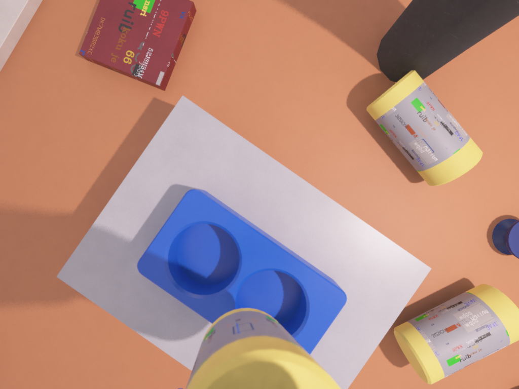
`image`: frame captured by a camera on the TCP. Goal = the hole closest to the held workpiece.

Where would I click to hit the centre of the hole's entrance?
(270, 307)

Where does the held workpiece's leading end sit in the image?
(245, 355)

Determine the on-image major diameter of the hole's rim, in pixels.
72

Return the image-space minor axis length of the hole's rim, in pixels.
72

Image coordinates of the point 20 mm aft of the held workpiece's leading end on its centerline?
(247, 366)

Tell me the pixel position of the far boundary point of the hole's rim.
(270, 343)

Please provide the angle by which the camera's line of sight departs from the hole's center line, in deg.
21

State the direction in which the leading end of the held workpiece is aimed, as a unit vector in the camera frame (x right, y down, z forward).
[-0.10, 0.24, 0.97]

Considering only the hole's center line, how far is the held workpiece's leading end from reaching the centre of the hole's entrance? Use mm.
48.1 mm

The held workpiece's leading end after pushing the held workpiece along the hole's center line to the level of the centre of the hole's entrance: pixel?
(248, 319)

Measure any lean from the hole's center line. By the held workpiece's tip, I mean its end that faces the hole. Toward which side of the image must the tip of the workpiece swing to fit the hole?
Right

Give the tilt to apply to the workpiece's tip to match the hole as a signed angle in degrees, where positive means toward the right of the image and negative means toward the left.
+6°

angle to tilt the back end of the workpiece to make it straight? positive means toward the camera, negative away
-14°

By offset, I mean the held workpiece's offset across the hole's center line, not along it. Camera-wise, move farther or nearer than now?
Nearer

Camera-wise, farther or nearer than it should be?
Farther
